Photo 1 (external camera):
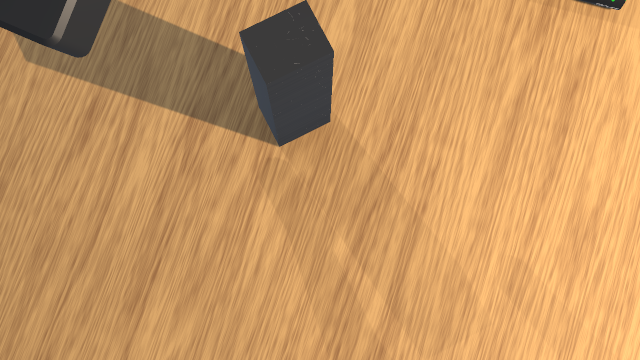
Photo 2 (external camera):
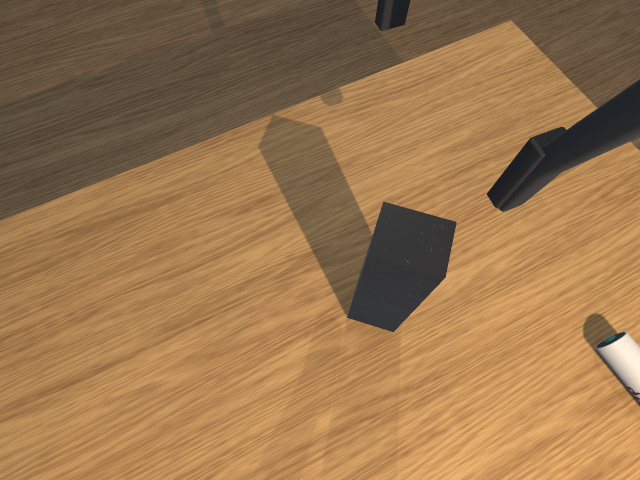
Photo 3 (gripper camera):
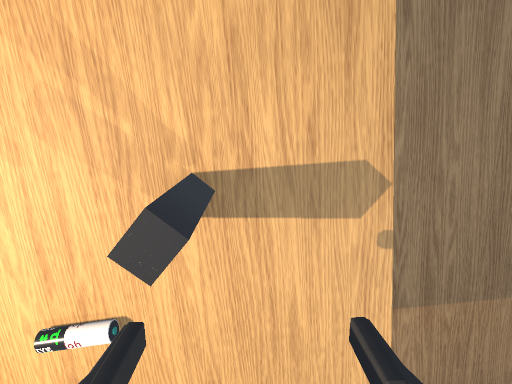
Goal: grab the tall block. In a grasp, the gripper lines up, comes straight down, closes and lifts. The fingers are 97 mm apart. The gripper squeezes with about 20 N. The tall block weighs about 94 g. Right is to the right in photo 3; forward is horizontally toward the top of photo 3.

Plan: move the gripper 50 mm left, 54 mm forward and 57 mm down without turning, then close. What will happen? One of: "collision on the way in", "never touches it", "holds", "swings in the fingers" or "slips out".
slips out
